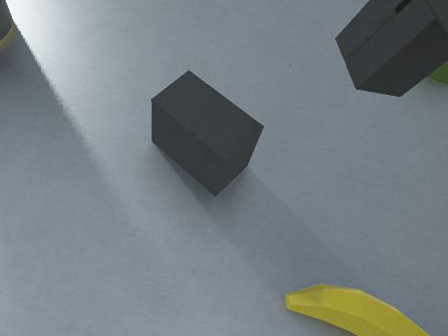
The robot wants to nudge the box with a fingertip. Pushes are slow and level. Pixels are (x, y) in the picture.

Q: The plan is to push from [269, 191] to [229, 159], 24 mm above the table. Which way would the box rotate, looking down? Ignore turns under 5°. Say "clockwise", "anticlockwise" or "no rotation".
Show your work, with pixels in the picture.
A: In the picture, it goes mostly left.
The center of mass is at [202, 134].
The push's line passes through the center of mass.
Pushing left, through the center of mass, slides it with almost no turn.
Answer: no rotation
